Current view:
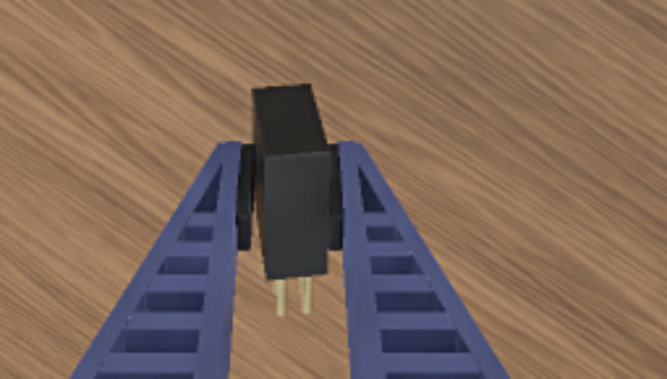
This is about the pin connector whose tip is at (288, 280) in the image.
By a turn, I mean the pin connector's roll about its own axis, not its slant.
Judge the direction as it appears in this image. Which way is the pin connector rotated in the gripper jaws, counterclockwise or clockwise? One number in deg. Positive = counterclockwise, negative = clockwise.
8
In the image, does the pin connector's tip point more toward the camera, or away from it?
away
